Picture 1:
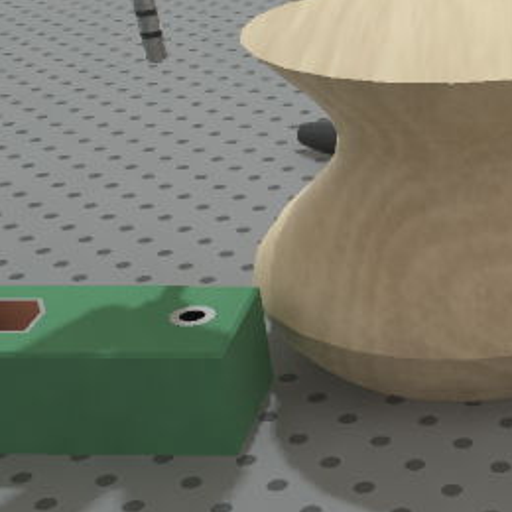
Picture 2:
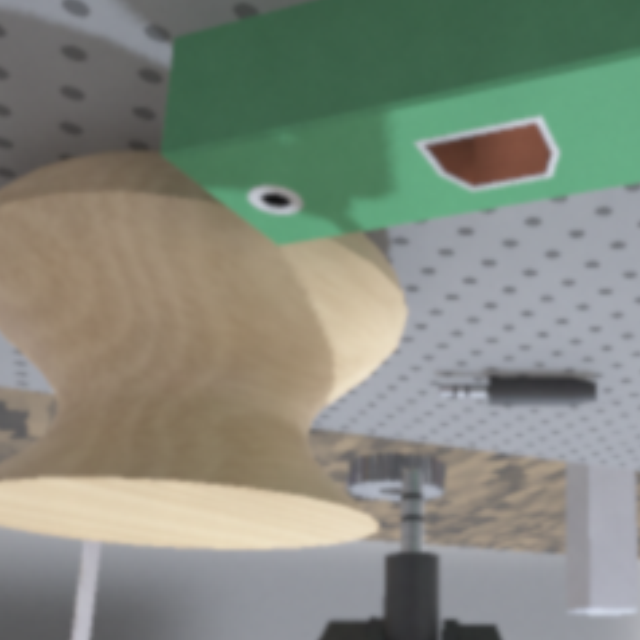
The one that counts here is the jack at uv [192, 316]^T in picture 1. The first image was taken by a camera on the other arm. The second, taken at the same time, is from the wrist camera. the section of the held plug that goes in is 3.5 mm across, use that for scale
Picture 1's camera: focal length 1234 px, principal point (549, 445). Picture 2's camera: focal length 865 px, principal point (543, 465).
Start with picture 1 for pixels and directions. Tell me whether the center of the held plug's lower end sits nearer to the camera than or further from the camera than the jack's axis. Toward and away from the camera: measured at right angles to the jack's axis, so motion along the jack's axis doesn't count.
Further

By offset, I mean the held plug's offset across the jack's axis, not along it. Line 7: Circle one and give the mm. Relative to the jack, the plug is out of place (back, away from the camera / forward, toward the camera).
Back, away from the camera, 29.8 mm
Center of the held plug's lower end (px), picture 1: (157, 61)
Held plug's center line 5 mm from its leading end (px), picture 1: (150, 30)
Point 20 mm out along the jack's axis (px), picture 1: (170, 198)
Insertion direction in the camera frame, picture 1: [0.01, 0.85, 0.53]
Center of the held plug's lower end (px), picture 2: (412, 470)
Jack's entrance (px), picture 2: (275, 200)
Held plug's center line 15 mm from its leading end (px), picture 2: (412, 562)
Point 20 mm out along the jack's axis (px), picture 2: (265, 332)
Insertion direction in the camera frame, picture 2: [0.00, -0.97, 0.24]
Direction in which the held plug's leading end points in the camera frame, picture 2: [-0.04, -0.96, 0.28]
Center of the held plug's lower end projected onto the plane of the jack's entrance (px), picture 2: (419, 278)
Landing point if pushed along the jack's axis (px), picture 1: (190, 246)

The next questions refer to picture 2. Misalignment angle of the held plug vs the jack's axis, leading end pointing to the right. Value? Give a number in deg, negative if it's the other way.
-1.3

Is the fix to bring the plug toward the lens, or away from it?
Toward the lens, 20.1 mm.

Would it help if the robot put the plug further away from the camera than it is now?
No

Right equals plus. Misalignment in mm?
22.0 mm

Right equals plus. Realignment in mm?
-22.0 mm
